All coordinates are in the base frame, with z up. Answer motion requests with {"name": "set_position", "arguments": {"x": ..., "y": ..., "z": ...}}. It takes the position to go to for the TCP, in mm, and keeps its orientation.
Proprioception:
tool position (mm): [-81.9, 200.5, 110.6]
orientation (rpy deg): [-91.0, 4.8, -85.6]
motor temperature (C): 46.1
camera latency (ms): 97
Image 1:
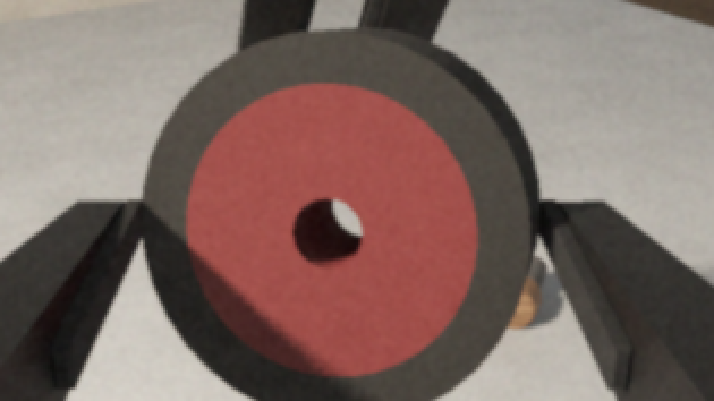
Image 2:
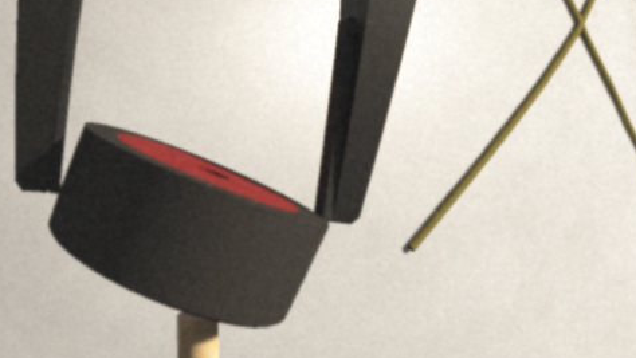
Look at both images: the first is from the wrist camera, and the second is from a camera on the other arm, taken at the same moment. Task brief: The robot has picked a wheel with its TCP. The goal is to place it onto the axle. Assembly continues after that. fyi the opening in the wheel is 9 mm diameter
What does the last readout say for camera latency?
97 ms
